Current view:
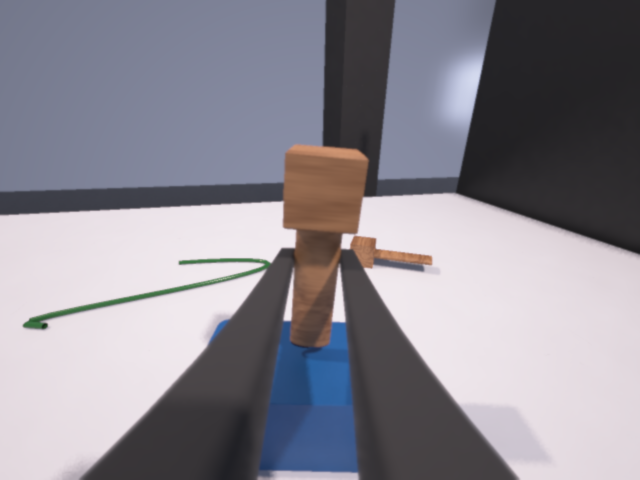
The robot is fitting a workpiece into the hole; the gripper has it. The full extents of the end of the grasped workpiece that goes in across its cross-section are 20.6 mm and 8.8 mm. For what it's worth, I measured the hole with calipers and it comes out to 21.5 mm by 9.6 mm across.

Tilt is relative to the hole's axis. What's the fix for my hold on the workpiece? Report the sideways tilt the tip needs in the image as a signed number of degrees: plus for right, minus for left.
3.5°

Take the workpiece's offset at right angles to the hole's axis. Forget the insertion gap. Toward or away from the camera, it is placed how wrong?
Too much toward the camera

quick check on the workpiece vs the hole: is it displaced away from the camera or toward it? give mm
toward the camera, 8 mm
